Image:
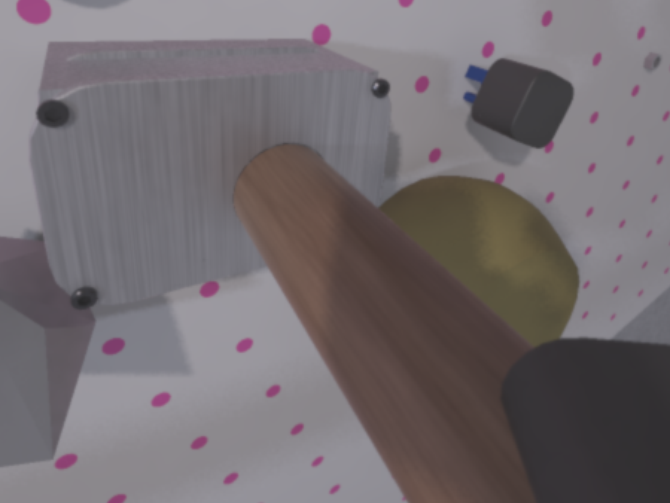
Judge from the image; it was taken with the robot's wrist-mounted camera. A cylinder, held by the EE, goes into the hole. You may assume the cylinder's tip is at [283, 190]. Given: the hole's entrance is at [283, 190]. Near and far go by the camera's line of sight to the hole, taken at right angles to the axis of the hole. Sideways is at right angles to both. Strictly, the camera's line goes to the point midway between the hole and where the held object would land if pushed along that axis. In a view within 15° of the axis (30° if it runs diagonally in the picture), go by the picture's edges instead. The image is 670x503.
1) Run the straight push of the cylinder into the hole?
Yes. It's lined up and straight, so guide it straight in.
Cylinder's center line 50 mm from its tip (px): [387, 316]
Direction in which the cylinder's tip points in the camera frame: [-0.48, -0.36, 0.80]
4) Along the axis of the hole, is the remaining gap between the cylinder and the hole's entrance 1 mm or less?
Yes
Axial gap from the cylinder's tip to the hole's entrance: 0.2 mm
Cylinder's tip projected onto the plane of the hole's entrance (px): [282, 190]
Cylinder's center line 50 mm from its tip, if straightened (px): [387, 316]
